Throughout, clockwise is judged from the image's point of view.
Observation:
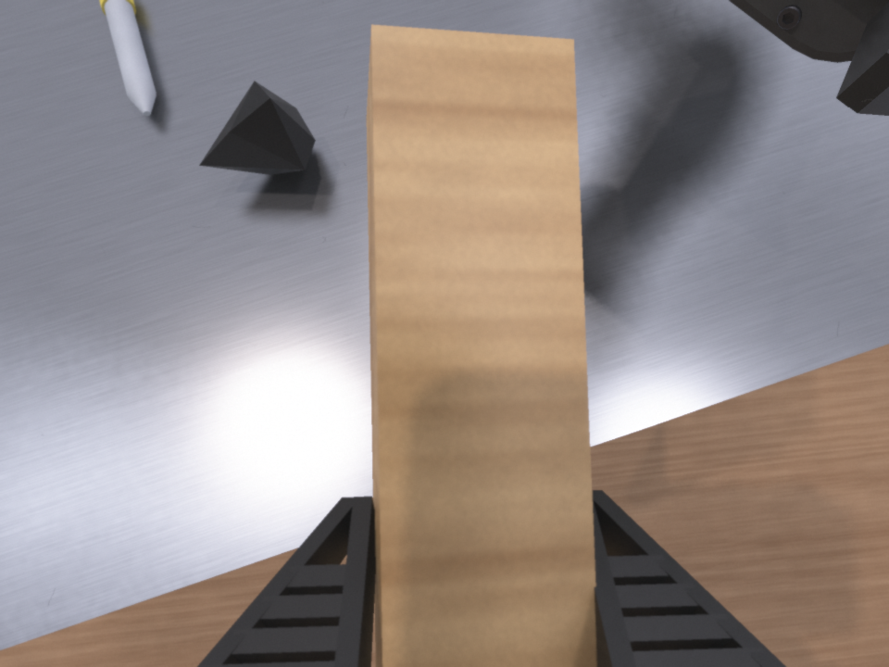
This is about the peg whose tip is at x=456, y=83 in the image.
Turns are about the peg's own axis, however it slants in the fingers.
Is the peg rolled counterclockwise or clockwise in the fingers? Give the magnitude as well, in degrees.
9 degrees clockwise

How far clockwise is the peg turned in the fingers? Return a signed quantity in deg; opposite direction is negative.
+9
